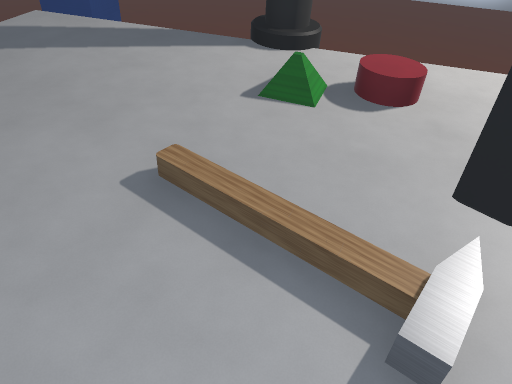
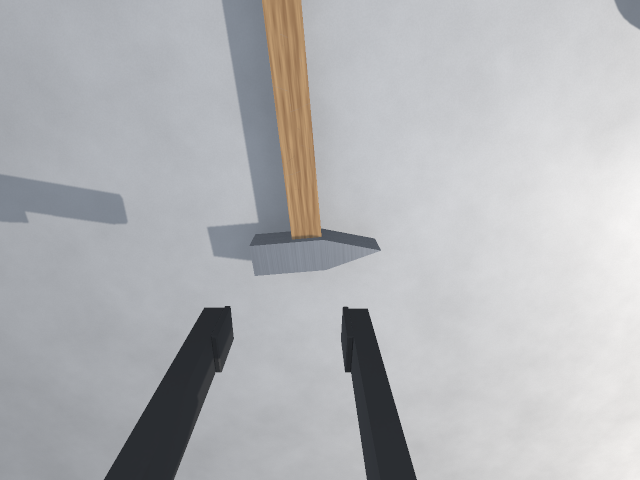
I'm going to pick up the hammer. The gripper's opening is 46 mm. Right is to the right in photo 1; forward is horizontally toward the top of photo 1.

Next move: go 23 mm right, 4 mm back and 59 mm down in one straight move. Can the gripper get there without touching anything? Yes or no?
Yes
